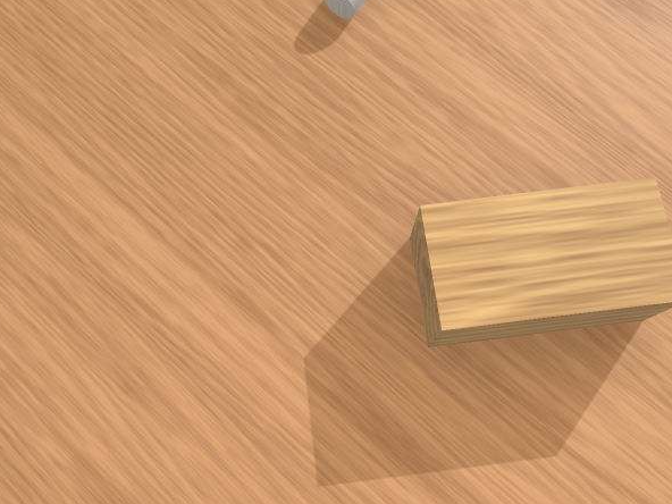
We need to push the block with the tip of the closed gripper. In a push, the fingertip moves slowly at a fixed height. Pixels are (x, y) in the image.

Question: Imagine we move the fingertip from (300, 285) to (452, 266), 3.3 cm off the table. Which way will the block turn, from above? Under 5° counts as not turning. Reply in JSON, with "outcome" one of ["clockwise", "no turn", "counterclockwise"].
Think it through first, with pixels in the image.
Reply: In the image, it goes mostly right.
The center of mass is at (537, 265). Projected to the push's height, it's at (547, 255).
The push's line passes through the center of mass.
Pushing right, through the center of mass, slides it with almost no turn.
Answer: {"outcome": "no turn"}
